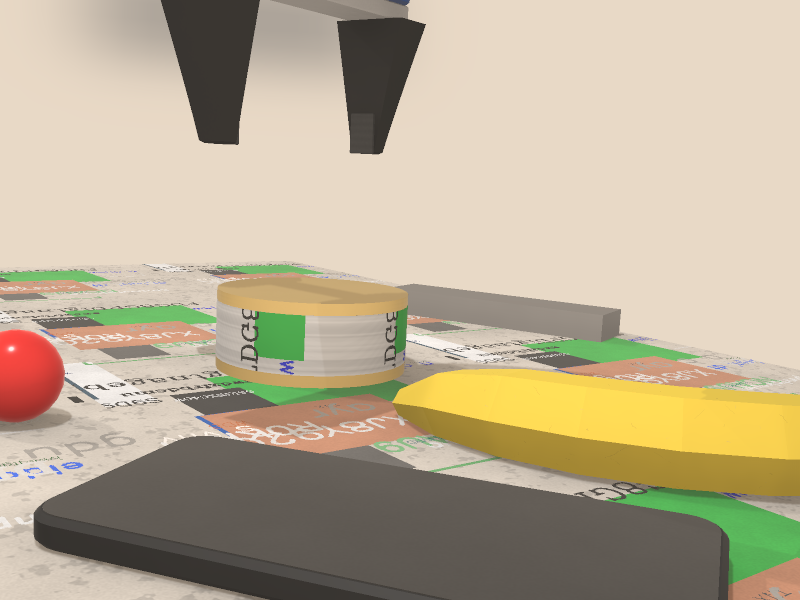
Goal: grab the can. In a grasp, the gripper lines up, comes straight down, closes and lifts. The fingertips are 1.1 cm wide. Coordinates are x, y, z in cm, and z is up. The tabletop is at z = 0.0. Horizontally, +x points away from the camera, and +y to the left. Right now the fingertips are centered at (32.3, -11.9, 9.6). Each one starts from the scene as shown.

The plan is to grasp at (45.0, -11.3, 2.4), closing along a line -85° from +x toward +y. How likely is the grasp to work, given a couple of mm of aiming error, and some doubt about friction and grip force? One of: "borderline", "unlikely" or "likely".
unlikely

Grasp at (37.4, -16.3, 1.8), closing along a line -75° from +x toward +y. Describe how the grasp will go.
A finger hits the can on the way in.
